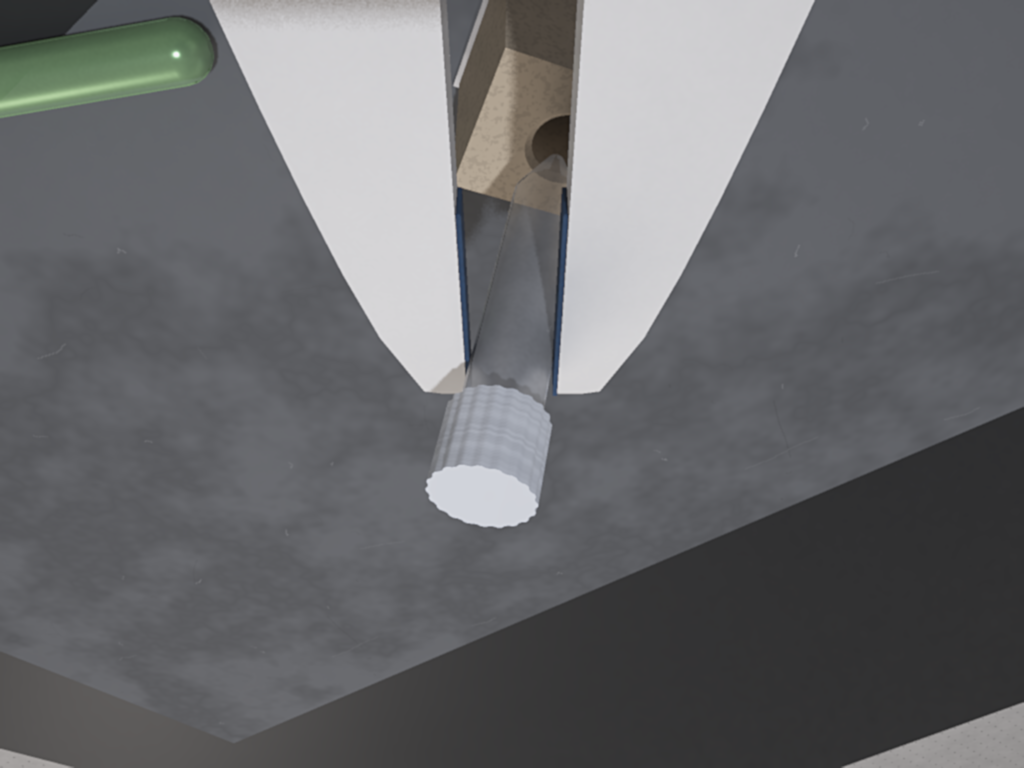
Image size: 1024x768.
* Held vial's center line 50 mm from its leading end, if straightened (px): [566, 369]
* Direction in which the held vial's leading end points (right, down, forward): [0.17, -0.77, 0.62]
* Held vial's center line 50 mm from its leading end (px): [510, 364]
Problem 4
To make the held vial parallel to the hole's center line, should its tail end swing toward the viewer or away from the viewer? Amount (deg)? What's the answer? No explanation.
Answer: Away, 1°
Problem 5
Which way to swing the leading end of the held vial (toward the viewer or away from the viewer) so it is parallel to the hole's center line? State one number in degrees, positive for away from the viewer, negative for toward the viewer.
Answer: -1
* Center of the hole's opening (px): [566, 149]
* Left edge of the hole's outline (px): [531, 152]
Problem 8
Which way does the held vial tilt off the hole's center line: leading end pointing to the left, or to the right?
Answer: Right
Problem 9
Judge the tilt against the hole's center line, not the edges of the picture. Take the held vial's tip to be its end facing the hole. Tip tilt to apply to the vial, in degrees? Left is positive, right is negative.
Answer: +9°
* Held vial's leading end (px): [555, 161]
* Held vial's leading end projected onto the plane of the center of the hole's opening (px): [555, 148]
